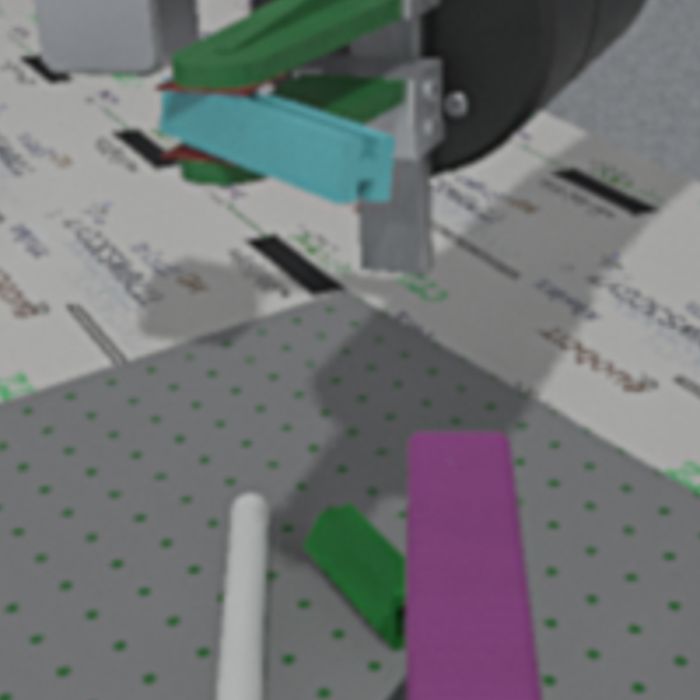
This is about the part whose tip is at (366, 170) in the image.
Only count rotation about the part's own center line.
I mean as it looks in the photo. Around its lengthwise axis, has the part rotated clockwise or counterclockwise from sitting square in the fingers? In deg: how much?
10.4° clockwise
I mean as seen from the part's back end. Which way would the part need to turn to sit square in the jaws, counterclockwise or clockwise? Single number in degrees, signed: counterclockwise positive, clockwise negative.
-10.4
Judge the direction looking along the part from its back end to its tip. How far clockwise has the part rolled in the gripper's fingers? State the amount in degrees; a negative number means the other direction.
-10.4
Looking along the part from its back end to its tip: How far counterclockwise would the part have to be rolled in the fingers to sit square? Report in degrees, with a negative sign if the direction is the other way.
-10.4
